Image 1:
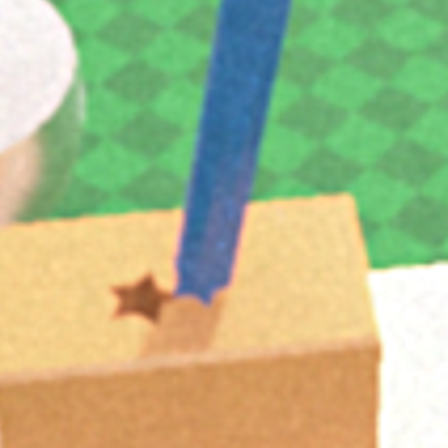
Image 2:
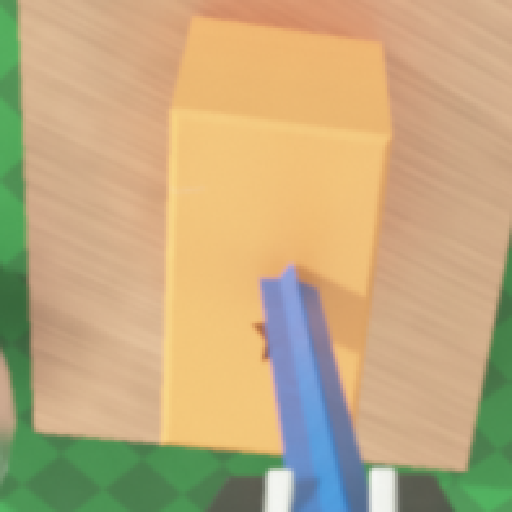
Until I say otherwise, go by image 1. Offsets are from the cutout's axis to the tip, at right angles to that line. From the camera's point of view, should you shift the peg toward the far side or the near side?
The near side

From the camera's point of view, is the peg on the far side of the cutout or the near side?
The far side

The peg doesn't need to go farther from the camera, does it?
No, it doesn't.

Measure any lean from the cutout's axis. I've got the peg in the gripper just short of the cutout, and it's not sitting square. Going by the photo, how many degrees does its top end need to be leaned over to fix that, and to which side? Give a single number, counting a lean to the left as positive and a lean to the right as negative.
9°

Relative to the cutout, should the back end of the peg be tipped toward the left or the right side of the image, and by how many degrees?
Toward the left side, 9 degrees

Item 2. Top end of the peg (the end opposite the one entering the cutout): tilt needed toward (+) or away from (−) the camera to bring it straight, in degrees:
-3°

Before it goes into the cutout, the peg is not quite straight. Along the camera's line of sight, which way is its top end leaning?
Toward the camera

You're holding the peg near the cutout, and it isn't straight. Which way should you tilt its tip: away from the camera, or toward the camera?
toward

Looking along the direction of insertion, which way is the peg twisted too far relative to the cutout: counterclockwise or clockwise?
clockwise

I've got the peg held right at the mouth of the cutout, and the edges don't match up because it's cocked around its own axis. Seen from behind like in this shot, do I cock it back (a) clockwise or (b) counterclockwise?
b

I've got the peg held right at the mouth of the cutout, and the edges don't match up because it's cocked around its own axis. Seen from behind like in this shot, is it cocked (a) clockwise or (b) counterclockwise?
a

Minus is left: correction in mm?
-7.5 mm

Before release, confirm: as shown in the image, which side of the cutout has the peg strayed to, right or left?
Right
